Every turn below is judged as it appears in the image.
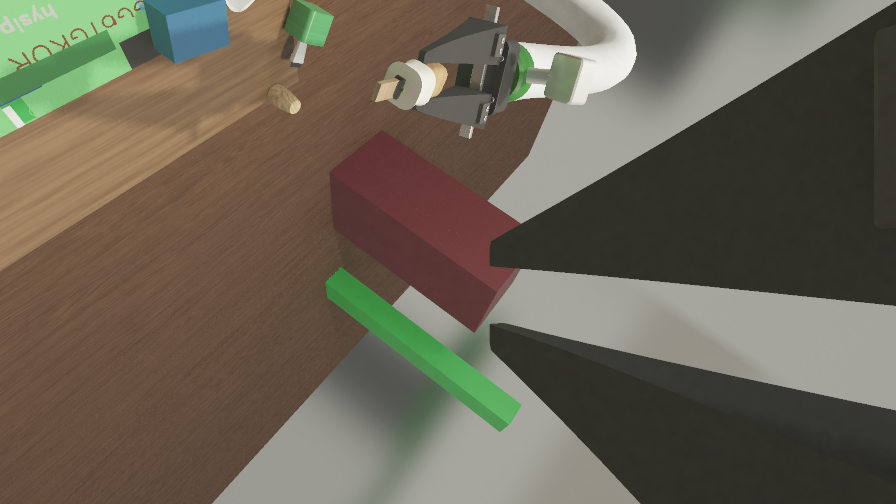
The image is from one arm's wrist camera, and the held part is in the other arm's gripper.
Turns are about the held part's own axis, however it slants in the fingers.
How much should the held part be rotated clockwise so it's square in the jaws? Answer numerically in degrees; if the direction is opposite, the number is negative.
-16.2
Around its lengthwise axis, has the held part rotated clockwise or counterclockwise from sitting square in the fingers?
Clockwise
